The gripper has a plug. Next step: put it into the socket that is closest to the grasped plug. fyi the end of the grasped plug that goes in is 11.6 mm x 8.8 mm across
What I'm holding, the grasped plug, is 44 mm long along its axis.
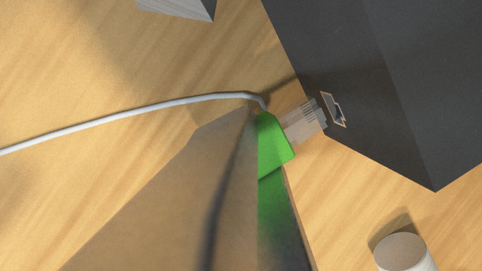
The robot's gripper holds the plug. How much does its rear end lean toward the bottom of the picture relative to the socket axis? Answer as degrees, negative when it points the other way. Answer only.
0
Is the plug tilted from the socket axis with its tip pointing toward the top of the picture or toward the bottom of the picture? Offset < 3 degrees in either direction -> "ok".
ok
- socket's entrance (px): [332, 108]
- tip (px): [317, 110]
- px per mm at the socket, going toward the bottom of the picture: 2.8
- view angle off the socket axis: 71 degrees
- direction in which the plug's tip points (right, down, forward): [0.85, -0.51, 0.08]
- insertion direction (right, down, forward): [0.85, -0.51, 0.08]
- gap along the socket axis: 5.6 mm
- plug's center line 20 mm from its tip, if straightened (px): [268, 140]
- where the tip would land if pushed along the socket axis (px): [330, 102]
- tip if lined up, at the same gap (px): [319, 117]
